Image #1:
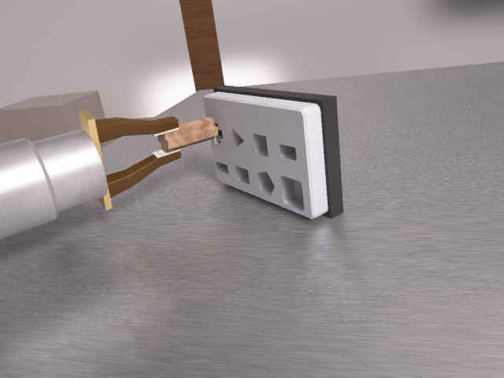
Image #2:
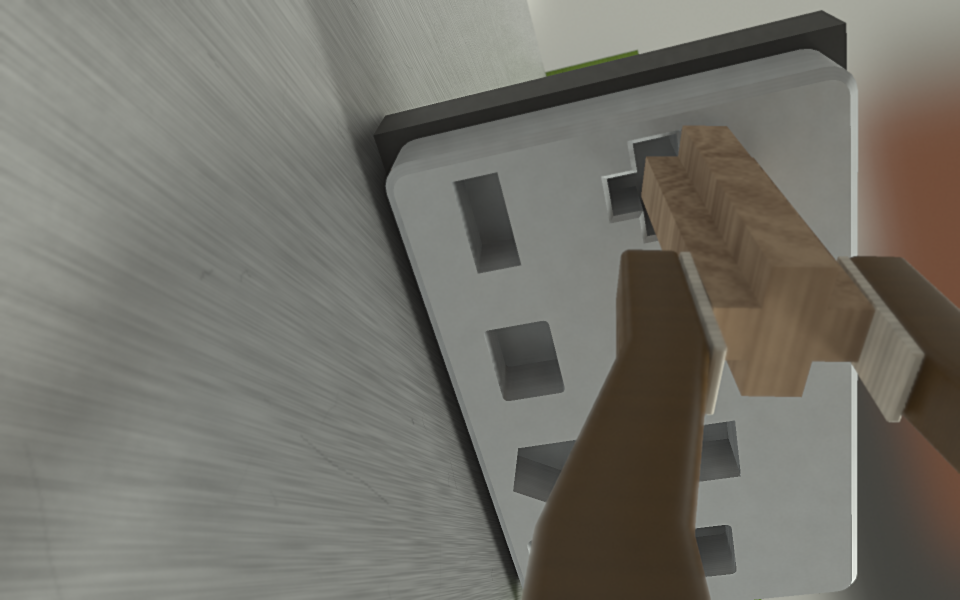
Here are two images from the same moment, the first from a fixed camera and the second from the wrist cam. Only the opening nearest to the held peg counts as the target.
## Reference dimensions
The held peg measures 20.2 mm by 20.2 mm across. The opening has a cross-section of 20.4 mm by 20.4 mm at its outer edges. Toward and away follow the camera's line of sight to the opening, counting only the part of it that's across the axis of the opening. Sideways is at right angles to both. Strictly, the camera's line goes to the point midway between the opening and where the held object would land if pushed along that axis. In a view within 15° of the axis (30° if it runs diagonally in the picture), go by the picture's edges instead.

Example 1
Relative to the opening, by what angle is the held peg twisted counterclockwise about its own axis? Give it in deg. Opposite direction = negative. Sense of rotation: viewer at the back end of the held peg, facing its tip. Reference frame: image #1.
-14
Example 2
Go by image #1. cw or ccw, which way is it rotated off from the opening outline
cw
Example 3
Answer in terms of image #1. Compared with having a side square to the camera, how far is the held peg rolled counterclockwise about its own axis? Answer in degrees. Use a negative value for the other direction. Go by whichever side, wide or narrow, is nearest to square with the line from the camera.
-29
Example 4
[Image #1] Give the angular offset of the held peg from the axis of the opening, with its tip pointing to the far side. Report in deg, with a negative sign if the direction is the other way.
1
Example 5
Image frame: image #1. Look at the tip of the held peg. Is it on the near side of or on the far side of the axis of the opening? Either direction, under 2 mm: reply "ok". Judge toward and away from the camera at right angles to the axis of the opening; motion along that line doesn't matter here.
ok
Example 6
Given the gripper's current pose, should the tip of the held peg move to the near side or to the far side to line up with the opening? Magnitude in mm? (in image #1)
Near side, 0.1 mm
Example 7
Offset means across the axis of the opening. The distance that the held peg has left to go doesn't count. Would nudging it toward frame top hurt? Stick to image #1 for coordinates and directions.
Yes
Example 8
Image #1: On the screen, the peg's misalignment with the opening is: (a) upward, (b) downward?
(a) upward
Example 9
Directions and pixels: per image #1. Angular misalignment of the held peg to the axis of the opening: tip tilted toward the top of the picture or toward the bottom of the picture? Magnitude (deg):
Down, 1°
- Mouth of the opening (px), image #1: (216, 133)
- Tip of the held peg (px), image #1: (212, 127)
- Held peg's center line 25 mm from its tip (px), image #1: (190, 133)
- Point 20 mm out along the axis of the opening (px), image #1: (198, 139)
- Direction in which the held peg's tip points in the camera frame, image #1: [0.79, -0.30, 0.54]
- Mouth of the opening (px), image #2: (662, 188)
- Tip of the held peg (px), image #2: (696, 177)
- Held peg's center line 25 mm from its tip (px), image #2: (729, 235)
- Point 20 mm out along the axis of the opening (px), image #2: (678, 233)
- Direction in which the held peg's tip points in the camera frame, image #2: [0.04, -0.52, 0.85]
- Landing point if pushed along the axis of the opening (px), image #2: (694, 172)
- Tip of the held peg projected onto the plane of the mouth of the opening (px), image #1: (214, 127)
